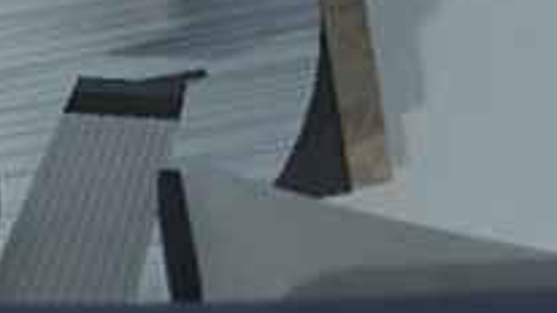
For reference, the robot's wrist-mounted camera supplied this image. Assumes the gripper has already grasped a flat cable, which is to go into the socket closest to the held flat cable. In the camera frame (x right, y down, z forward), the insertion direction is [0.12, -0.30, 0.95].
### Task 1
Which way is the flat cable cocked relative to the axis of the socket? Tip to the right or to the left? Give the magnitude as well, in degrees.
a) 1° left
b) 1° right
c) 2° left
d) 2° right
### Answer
d
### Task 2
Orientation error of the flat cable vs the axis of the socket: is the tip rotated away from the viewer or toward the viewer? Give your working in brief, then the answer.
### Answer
Tip at [132, 81]
30 mm back along its center line: [90, 207]
If it were straight, that would be at [107, 174]
The difference has a component of 37.6 px away from the viewer
At about 8.69 px/mm, that's 37.6 / 8.69 = 4.3 mm
Its tail end leans asin(4.3 / 30) = 8° that way, so its tip points toward the viewer
Answer: Toward
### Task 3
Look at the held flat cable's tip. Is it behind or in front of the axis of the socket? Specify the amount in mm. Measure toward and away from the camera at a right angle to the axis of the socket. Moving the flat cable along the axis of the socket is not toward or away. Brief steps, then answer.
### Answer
Tip at [132, 81], socket at [150, 84]
Gap along the axis ≈ 5.3 mm
Pushed straight in, it lands at [136, 68]
Its miss has a component of 11.9 px toward the viewer
Scale that way ≈ 7.17 px/mm
Offset = 11.9 / 7.17 = 1.7 mm
Answer: In front, 1.7 mm
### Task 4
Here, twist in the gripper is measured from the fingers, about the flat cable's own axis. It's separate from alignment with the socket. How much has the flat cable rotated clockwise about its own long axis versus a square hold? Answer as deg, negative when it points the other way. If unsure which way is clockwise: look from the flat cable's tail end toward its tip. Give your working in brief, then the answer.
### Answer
Across its tip, its midline runs from [78, 77] to [187, 84]
Square in the fingers, that would run from [78, 76] to [187, 85]
So it's rolled about 1° anticlockwise
Answer: -1
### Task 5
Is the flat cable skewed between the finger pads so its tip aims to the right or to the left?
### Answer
Right
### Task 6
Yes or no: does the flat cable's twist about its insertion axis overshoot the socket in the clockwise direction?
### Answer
Yes
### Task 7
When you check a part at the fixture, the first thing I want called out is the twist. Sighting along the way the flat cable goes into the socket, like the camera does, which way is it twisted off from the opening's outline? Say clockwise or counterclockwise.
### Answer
clockwise
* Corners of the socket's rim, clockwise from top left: [95, 89], [204, 69], [206, 78], [97, 98]
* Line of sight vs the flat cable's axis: 28°
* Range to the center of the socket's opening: 15.4 cm
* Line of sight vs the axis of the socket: 19°
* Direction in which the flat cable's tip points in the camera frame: [0.18, -0.42, 0.89]
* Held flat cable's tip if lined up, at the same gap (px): [147, 97]
